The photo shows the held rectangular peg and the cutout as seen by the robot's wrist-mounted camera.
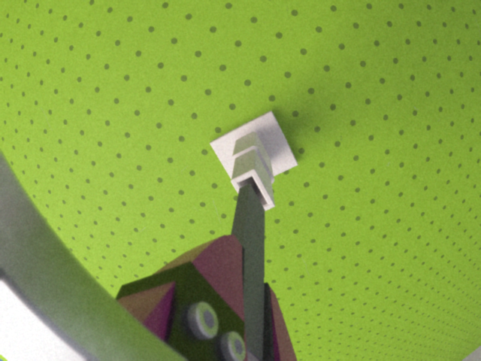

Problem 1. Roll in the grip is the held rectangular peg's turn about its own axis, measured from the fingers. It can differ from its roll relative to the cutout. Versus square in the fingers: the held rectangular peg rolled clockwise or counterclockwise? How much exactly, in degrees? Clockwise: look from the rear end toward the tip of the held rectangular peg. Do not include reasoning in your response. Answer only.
0 degrees
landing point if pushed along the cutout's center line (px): (252, 189)
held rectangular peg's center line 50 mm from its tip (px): (245, 280)
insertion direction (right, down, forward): [0.04, -0.41, 0.91]
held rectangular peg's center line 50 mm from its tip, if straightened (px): (251, 278)
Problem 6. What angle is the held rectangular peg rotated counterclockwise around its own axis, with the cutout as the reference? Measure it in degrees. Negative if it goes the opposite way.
0
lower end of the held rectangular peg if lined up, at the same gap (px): (253, 203)
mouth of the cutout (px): (253, 194)
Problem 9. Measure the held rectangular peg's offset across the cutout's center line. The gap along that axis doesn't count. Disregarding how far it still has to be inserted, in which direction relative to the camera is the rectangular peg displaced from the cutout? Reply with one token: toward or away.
toward
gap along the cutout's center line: 9.4 mm
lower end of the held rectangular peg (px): (252, 198)
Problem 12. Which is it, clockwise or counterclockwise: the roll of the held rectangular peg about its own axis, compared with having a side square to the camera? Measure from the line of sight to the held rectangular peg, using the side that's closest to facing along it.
counterclockwise
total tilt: 2 degrees
